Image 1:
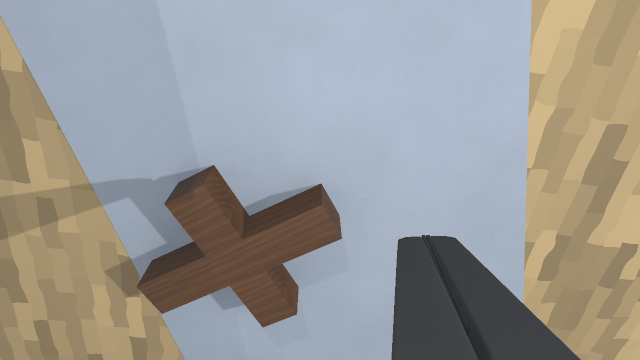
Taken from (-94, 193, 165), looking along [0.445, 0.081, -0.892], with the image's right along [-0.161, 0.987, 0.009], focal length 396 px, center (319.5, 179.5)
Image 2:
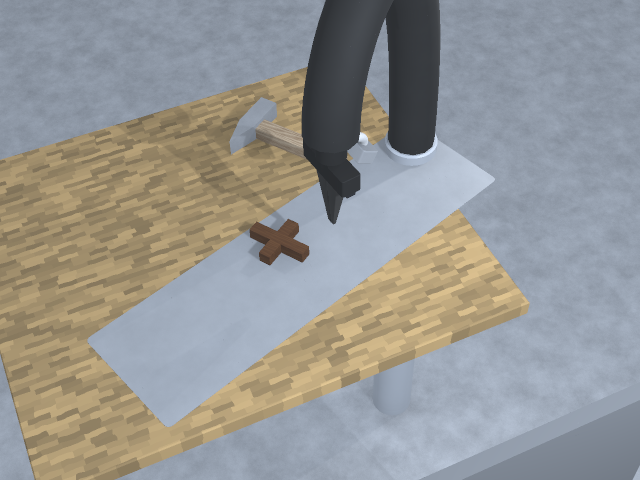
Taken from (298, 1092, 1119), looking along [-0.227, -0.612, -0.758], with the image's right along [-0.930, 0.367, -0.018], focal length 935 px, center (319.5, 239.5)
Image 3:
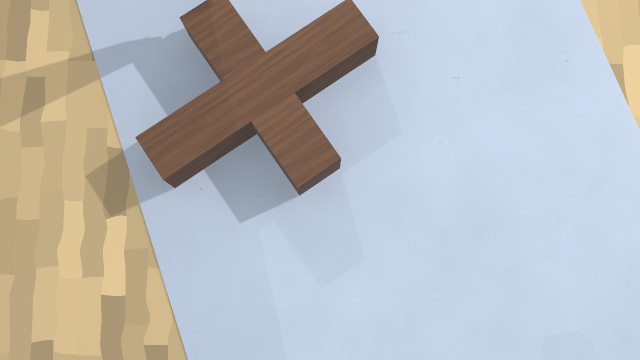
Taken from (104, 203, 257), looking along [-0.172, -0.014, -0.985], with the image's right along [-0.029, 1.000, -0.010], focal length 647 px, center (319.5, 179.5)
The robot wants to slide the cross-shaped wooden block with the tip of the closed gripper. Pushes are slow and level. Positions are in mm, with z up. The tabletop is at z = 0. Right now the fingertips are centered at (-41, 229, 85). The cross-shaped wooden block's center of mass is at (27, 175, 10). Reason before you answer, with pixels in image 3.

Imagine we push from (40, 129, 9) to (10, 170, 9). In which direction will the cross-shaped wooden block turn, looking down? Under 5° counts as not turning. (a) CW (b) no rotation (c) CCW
Center of mass: (261, 94)
Path: (142, 124) to (250, 54)
Looking along the push, its line passes 16 mm left of the center of mass.
Pushing on the left turns it clockwise.
Answer: a
